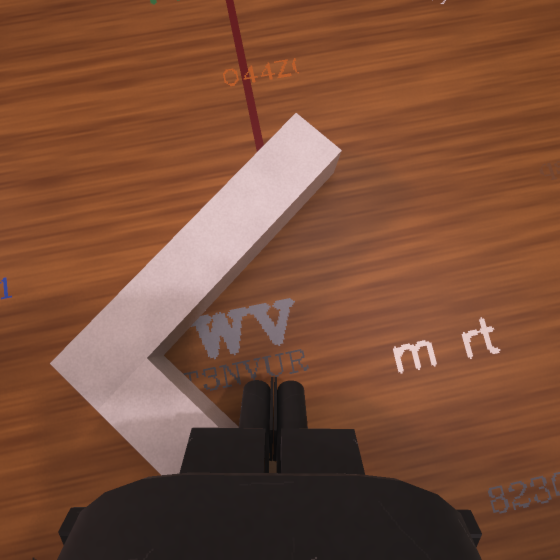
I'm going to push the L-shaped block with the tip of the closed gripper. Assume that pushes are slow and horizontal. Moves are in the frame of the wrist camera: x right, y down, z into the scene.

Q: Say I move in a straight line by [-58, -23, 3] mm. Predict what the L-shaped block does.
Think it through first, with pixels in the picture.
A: The push goes from [273, 391] to [109, 325].
In the picture, it goes mostly left.
The center of mass is at [205, 319].
The push's line passes below the center of mass.
Pushing left, below the center of mass, turns it clockwise.
Answer: It slides, and turns clockwise by about 25° (seen from above).

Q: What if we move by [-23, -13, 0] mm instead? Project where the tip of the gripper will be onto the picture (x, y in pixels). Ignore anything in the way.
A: [206, 353]

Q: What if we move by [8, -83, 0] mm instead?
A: [297, 148]
